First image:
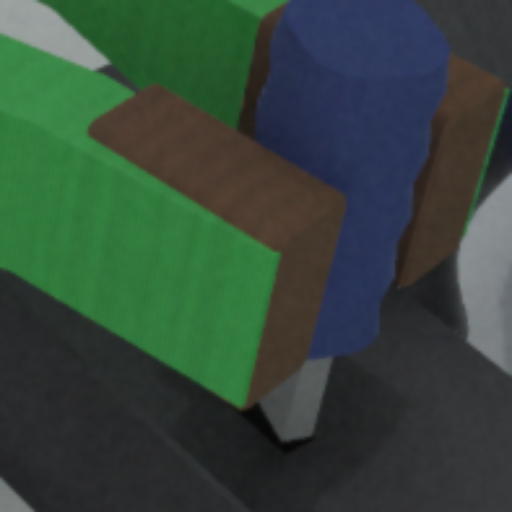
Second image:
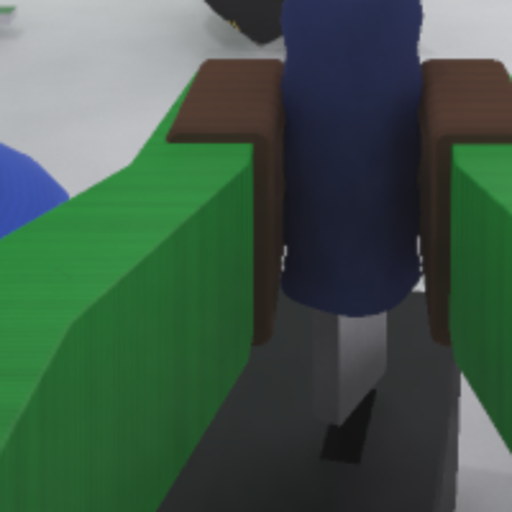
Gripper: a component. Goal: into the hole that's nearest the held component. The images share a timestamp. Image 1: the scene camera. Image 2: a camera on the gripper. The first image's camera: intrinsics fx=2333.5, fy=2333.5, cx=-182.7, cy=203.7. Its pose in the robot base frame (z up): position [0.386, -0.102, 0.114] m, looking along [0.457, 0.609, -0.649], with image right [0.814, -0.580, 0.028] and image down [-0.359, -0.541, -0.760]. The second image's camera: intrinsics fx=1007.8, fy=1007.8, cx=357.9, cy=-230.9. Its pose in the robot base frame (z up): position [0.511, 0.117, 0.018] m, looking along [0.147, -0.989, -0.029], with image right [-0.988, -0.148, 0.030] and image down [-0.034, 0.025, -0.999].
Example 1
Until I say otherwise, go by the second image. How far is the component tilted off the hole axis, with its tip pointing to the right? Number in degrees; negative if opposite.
1
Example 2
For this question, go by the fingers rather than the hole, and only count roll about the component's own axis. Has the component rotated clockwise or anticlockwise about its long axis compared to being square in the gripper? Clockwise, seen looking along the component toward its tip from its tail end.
Clockwise
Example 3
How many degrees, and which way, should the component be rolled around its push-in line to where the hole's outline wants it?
19° counterclockwise.
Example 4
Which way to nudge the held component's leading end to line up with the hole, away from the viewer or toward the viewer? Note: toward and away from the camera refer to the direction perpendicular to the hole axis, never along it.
Toward
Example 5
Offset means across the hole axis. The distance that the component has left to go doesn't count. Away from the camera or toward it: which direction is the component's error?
Away from the camera.
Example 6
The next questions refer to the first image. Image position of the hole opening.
(260, 409)
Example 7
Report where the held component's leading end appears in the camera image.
(273, 402)
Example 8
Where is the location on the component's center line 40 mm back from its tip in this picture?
(350, 92)
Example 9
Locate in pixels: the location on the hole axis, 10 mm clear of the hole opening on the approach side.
(274, 339)
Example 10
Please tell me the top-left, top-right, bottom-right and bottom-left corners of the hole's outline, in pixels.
(205, 381), (235, 366), (315, 436), (285, 453)
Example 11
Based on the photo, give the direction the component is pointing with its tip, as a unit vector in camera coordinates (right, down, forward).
[-0.05, 0.77, 0.64]
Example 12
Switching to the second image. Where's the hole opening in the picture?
(348, 422)
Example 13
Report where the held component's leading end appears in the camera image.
(351, 394)
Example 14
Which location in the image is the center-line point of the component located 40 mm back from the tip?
(352, 45)
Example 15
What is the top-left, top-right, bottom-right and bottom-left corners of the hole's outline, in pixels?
(340, 385), (375, 390), (358, 463), (319, 457)
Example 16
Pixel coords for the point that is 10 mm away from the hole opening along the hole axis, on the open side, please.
(351, 334)
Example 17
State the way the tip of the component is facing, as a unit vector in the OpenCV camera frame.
[0.00, 1.00, 0.02]
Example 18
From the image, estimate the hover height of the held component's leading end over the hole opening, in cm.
0.22 cm
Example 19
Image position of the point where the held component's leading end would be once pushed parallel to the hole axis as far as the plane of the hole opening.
(350, 413)
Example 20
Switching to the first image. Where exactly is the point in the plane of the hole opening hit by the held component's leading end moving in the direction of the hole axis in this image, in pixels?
(270, 417)
